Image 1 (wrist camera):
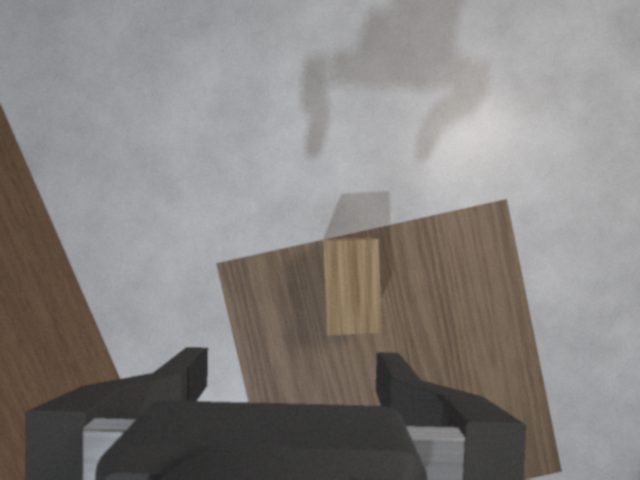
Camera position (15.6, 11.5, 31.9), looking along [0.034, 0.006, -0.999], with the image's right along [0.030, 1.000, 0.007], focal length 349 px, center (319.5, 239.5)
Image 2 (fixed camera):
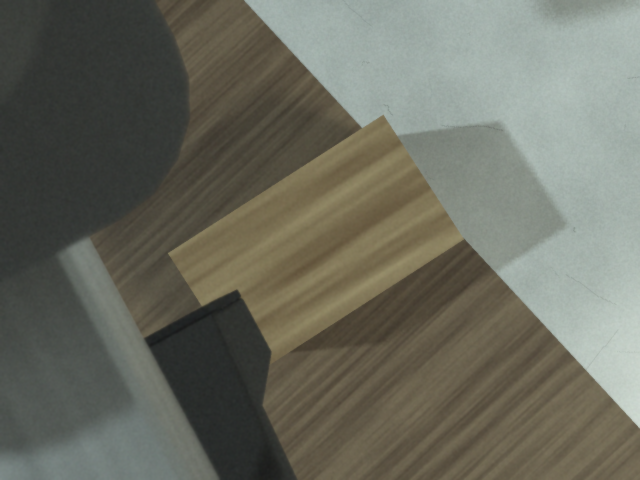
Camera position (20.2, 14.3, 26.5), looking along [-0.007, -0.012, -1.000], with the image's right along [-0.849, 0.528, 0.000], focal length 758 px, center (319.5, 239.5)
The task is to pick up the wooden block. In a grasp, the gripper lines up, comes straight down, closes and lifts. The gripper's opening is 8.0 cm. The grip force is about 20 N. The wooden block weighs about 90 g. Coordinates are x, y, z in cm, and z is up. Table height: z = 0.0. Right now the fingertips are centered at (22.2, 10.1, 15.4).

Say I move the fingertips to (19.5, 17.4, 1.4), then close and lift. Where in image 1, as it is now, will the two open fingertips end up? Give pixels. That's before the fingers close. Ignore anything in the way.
(340, 269) and (431, 272)

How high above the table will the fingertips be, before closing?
1.4 cm

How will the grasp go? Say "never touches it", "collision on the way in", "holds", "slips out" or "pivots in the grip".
collision on the way in
